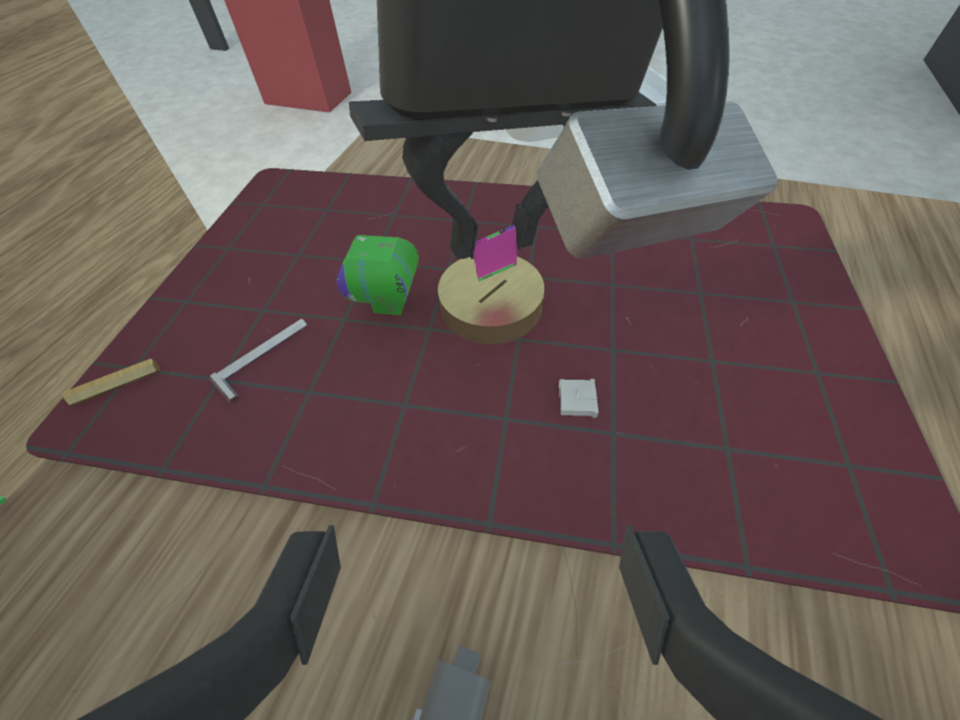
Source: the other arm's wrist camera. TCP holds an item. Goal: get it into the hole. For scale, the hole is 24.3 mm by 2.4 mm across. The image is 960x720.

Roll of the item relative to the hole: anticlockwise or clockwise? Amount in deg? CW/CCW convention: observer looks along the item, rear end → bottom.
25° clockwise
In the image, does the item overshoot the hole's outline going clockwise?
Yes.
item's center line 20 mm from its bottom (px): (494, 250)
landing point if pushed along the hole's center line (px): (497, 289)
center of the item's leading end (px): (497, 272)
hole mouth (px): (493, 291)
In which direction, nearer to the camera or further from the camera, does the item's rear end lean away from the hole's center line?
nearer
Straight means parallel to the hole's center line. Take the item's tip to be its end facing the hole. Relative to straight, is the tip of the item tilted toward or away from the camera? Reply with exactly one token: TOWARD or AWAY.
AWAY
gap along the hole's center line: 14 mm
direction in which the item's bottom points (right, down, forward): [0.10, 0.40, 0.91]
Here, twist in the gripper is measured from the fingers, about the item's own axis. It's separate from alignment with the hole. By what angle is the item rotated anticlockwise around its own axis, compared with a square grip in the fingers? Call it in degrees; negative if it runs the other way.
1
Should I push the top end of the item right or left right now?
Right
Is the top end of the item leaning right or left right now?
Left
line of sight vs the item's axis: 35°
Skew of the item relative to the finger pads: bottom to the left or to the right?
right
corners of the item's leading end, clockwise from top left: (477, 279), (515, 262), (517, 265), (479, 282)
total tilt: 14°
